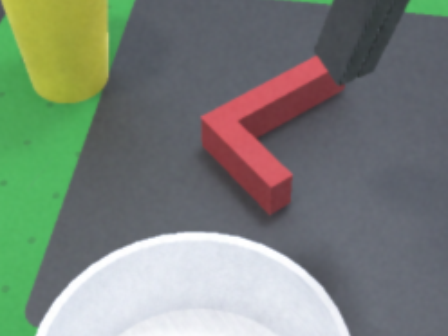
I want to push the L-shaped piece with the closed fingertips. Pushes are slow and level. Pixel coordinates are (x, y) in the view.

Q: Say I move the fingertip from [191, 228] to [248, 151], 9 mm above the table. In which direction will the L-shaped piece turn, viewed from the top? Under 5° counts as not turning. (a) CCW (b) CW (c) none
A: c
